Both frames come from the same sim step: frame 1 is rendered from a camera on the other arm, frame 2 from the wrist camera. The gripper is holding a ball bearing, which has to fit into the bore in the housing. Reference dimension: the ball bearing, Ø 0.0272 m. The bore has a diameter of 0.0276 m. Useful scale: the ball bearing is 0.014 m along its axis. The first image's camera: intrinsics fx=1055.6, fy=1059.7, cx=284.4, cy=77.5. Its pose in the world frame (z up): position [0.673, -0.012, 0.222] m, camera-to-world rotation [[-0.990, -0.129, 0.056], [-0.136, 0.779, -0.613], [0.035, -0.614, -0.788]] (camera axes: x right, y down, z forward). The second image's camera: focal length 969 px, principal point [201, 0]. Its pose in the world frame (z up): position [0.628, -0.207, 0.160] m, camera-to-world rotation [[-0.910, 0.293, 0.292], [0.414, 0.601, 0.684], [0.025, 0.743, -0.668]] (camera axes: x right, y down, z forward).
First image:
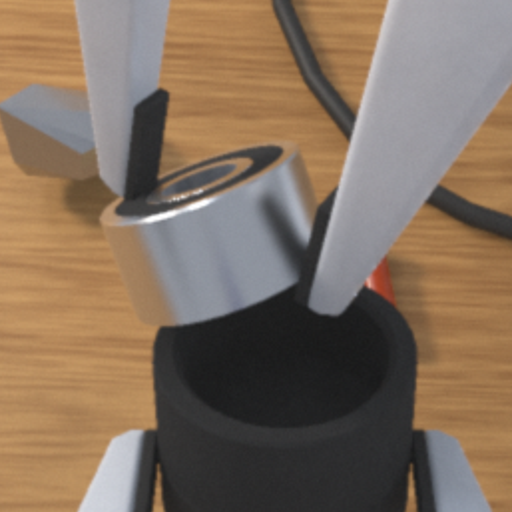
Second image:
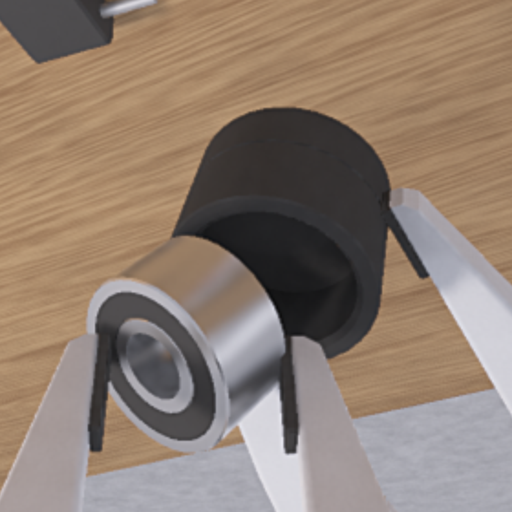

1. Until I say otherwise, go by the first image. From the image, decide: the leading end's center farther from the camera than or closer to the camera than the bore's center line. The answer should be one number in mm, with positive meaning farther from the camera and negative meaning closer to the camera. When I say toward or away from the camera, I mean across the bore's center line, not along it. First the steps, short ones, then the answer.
The first image: leading end at [234, 275], bore at [284, 344]
The second image: leading end at [211, 318], bore at [269, 285]
Let g be the gap along the axis, d the offset away from the first image's camera, and s the offset to the right in the first image
s ≈ -6.5 mm
In the first image it looks 8.8 mm out along the axis: 0.76 g + 0.65 d + 0.02 s = 8.8
In the second image it looks 7.1 mm out along the axis: 0.7 g - 0.55 d - 0.46 s = 7.1
Solving: g = 8.7 mm, d = 3.6 mm
So: 3.6
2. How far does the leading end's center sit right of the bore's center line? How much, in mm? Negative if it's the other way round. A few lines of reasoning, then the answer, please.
Leading end at [234, 275], bore at [284, 344]
Gap along the axis ≈ 8.7 mm
Pushed straight in, it lands at [235, 327]
Its miss has a component of 49.0 px left
Scale that way ≈ 7.5 px/mm
Offset = 49.0 / 7.5 = 6.5 mm
So: -6.5
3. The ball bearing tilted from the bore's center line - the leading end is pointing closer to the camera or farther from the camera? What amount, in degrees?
Closer, 19°
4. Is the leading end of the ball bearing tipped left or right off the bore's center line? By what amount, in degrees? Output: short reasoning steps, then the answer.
Leading end at [234, 275]
10 mm back along its center line: [208, 205]
If it were straight, that would be at [232, 211]
The difference has a component of 24.8 px left
At about 7.8 px/mm, that's 24.8 / 7.8 = 3.2 mm
Its back end leans asin(3.2 / 10) = 19° that way, so its leading end points right
So: Right, 19°
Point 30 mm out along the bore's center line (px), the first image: [284, 147]
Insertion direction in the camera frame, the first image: [0.00, 0.89, 0.45]
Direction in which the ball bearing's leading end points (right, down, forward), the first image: [0.33, 0.94, 0.13]
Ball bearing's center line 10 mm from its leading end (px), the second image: [169, 353]
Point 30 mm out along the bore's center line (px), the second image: [230, 443]
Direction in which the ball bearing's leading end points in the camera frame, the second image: [0.63, -0.26, 0.73]
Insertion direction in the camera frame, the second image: [0.23, -0.44, 0.87]
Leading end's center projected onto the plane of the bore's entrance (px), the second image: [223, 279]
